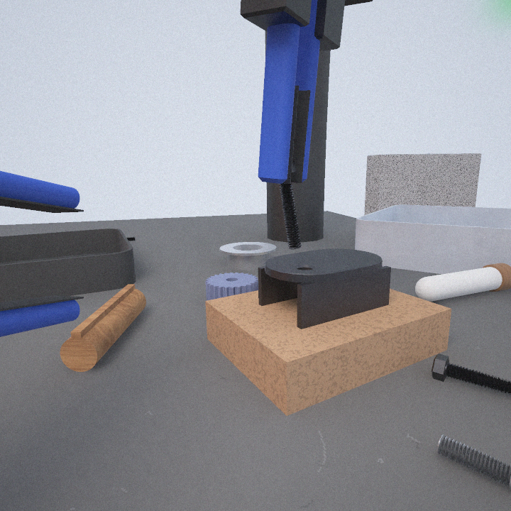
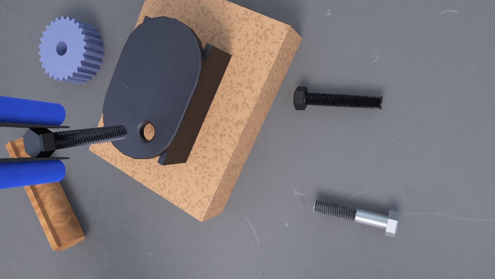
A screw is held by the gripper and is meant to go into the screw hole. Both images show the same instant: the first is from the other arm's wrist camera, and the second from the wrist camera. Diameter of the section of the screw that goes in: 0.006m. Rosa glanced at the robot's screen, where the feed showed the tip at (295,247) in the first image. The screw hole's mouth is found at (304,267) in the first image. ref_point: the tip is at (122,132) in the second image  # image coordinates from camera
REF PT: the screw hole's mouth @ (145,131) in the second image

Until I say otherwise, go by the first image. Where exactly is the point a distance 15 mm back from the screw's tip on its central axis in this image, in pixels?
(290,214)

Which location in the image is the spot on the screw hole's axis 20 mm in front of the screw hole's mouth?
(305,222)

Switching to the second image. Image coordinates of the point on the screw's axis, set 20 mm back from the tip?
(79,137)

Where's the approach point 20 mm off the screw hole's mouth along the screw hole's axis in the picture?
(111,131)

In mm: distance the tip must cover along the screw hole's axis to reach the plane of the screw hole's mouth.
8.5 mm

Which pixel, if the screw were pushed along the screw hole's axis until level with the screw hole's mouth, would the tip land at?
(135,132)

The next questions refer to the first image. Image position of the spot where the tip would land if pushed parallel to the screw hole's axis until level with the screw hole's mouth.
(294,266)

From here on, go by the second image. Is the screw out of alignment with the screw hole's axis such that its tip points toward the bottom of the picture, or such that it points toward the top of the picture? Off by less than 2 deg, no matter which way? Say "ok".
up

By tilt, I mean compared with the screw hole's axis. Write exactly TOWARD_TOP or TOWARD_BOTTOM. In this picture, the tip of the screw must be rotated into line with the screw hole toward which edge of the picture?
TOWARD_BOTTOM

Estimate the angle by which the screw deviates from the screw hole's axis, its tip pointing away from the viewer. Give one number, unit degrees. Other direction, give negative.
-6

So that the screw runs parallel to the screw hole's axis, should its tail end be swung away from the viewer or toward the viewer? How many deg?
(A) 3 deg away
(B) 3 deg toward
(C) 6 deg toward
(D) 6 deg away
C

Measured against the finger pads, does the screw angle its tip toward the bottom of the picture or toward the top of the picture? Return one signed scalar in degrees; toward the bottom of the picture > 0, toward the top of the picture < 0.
-7

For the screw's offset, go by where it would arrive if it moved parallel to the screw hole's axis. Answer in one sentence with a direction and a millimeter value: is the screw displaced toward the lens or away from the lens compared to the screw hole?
It is displaced 4.8 mm away from the lens.

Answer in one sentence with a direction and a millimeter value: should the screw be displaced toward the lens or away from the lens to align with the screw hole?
It should be displaced 4.8 mm toward the lens.
